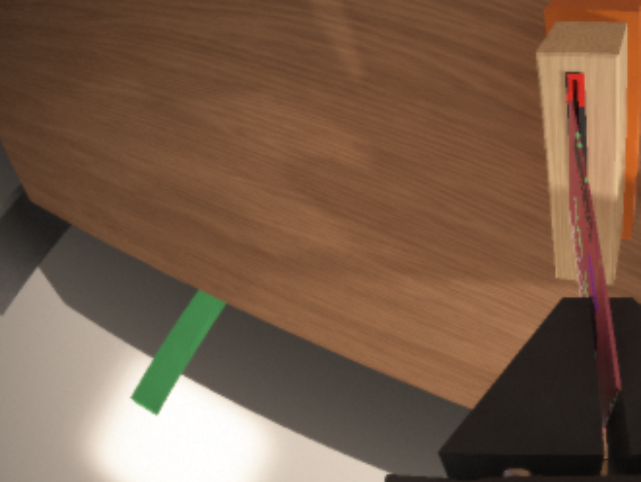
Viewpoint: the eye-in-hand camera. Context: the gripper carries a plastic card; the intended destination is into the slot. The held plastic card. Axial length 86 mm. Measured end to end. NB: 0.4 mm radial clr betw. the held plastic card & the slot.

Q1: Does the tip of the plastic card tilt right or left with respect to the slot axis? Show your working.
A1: Tip at [570, 163]
50 mm back along its center line: [590, 294]
If it were straight, that would be at [536, 270]
The difference has a component of 60.2 px right
At about 3.76 px/mm, that's 60.2 / 3.76 = 16.0 mm
Its tail end leans asin(16.0 / 50) = 19° that way, so its tip points left
Answer: left

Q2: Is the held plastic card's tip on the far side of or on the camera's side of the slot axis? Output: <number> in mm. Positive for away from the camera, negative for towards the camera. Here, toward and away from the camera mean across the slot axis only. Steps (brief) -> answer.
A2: Tip at [570, 163], slot at [577, 149]
Gap along the axis ≈ 13.1 mm
Pushed straight in, it lands at [577, 144]
Its miss has a component of 5.2 px towards the camera
Scale that way ≈ 2.33 px/mm
Offset = 5.2 / 2.33 = 2.2 mm
Answer: -2.2

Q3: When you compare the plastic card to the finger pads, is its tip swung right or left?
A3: left

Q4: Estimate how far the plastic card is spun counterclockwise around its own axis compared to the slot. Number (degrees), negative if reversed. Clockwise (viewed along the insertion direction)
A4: -3

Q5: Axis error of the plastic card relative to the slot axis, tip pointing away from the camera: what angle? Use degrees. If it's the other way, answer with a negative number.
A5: -7

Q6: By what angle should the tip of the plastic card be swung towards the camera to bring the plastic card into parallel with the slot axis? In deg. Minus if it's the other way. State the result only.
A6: -7

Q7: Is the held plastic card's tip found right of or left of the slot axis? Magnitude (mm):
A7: left, 0.9 mm

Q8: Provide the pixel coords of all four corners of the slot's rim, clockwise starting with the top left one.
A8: [571, 81], [577, 81], [582, 208], [577, 207]

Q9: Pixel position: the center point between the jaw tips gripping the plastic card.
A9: [595, 319]
